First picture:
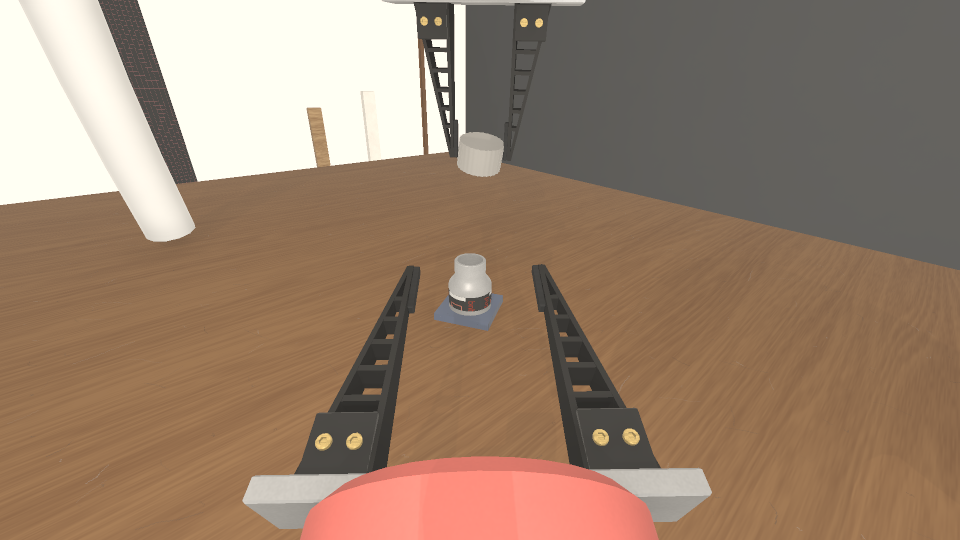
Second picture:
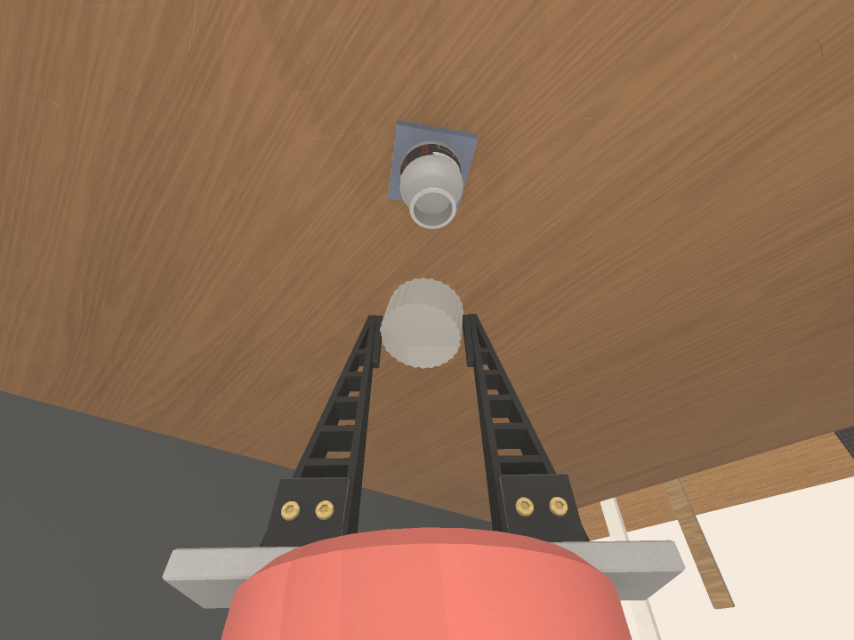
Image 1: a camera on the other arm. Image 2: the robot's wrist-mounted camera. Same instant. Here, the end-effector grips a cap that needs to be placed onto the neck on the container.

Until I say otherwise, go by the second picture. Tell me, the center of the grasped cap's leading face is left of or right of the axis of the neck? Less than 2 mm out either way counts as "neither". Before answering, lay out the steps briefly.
Leading end at [426, 310], neck at [433, 209]
Gap along the axis ≈ 71.8 mm
Pushed straight on, it lands at [422, 209]
Its miss has a component of 10.5 px left
Scale that way ≈ 1.94 px/mm
Offset = 10.5 / 1.94 = 5.4 mm
So: Left

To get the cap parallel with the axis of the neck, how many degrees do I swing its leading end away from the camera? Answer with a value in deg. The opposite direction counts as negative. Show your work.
Leading end at [426, 310]
10 mm back along its center line: [422, 325]
If it were straight, that would be at [426, 329]
The difference has a component of 4.0 px closer to the camera
At about 1.71 px/mm, that's 4.0 / 1.71 = 2.3 mm
Its tail end leans asin(2.3 / 10) = 13° that way, so its leading end points farther from the camera
So: -13

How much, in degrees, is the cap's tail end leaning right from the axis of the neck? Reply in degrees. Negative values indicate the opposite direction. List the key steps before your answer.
Leading end at [426, 310]
10 mm back along its center line: [422, 325]
If it were straight, that would be at [426, 329]
The difference has a component of 3.7 px left
At about 2.62 px/mm, that's 3.7 / 2.62 = 1.4 mm
Its tail end leans asin(1.4 / 10) = 8° that way, so its leading end points right
So: -8
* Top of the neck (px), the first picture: [470, 259]
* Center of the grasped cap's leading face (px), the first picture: [478, 166]
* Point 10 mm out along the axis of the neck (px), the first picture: [470, 247]
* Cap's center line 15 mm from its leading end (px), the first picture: [481, 145]
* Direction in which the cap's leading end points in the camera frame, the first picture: [-0.14, 0.74, 0.65]
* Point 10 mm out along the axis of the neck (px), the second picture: [433, 221]
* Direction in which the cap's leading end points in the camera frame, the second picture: [0.12, -0.57, 0.81]
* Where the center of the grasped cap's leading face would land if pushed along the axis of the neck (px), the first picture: [477, 260]

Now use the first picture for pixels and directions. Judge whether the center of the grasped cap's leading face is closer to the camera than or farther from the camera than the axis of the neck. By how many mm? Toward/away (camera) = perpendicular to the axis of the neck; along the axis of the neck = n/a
Closer, 1.3 mm

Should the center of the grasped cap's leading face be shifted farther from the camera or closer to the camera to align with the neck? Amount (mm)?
Farther, 1.3 mm
